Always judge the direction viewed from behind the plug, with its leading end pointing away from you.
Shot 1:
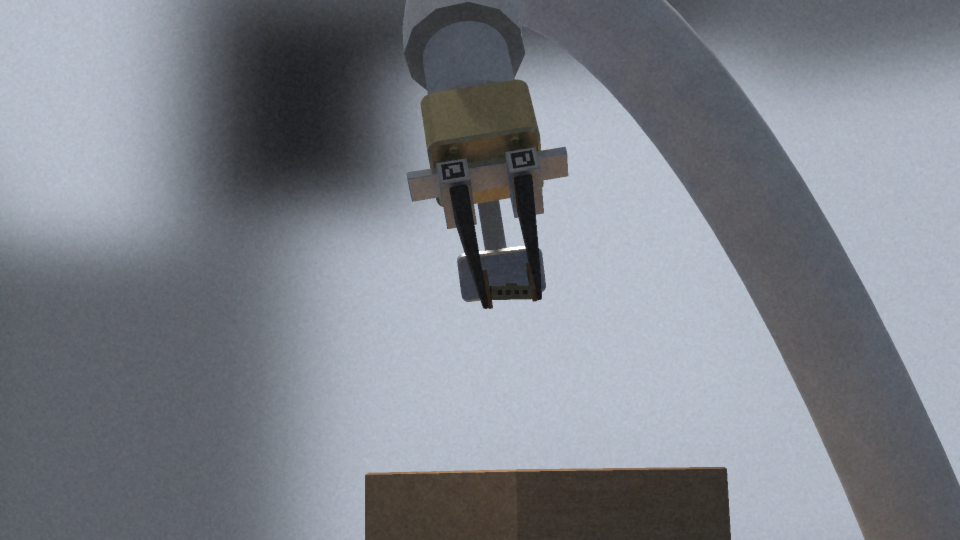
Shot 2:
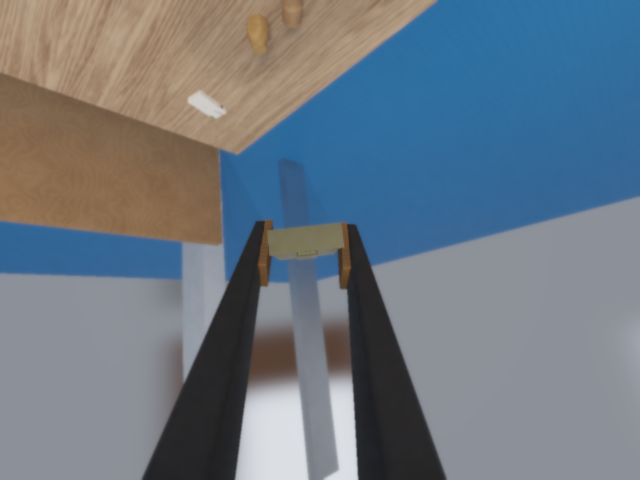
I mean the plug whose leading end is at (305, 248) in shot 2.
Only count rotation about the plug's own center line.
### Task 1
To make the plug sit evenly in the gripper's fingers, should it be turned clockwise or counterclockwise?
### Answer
Clockwise
